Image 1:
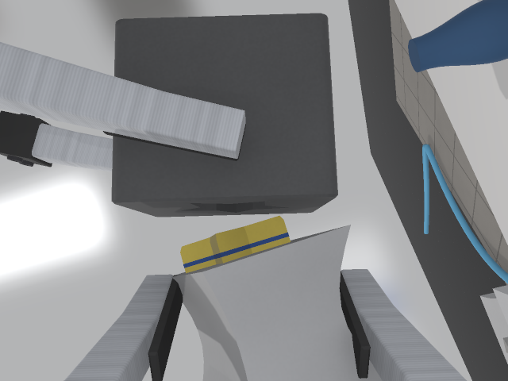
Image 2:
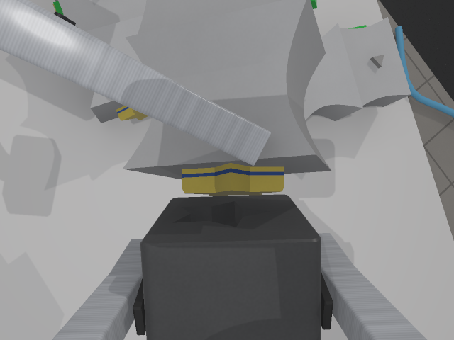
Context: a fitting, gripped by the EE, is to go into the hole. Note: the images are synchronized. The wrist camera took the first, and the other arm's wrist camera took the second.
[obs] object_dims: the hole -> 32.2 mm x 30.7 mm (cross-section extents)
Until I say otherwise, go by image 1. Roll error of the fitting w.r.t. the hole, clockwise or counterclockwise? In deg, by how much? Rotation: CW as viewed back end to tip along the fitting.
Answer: 21° clockwise
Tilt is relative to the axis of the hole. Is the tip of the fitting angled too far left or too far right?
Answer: Too far left
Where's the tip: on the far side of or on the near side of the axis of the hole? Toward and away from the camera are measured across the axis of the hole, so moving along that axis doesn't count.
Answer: Far side
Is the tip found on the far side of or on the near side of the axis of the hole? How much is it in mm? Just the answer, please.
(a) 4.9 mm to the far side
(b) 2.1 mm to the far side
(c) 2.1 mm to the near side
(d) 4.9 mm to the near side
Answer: a
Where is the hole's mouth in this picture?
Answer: [233, 207]
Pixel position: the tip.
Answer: [234, 230]
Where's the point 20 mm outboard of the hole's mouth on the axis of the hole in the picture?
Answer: [234, 280]
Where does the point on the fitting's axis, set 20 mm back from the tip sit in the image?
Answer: [254, 298]
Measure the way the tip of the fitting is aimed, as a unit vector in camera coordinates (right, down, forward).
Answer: [-0.29, -0.95, 0.12]
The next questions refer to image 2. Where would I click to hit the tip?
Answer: [233, 193]
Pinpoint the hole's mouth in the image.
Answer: [219, 212]
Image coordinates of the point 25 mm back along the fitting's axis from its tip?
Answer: [232, 117]
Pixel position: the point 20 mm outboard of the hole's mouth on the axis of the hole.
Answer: [216, 151]
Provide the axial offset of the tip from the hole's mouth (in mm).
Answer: 6.3
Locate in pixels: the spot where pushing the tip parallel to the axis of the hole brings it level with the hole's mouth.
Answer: [234, 212]
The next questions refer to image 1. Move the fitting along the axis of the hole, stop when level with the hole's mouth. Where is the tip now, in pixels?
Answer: [233, 209]
